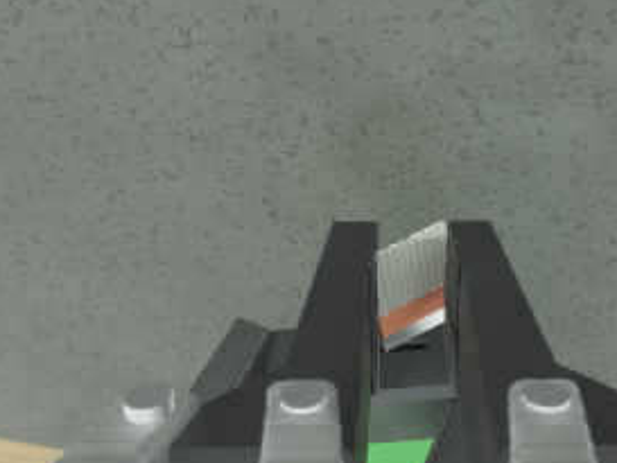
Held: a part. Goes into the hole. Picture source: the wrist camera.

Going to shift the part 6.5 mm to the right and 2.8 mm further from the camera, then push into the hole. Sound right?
No. That move goes the wrong way. Twist the part 27.1° clockwise, as seen from its rear end. Move the part 6.5 mm to the left and 2.8 mm further from the camera. Then guide it straight in.

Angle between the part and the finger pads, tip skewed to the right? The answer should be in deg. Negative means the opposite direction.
6.2

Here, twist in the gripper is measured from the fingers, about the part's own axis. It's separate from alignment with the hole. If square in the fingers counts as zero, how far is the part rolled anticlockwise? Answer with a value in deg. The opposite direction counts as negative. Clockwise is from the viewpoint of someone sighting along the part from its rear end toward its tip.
27.3

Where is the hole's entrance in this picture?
(387, 347)

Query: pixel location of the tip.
(420, 331)

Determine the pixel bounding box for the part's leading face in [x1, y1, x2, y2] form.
[384, 312, 455, 351]

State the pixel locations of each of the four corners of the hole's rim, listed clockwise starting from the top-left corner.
(347, 347), (428, 340), (428, 348), (347, 354)

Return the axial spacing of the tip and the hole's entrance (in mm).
6.4 mm

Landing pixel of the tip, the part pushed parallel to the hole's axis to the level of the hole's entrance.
(424, 352)

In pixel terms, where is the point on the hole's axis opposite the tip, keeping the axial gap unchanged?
(382, 327)

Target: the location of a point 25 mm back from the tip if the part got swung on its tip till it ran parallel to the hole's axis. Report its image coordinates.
(401, 238)
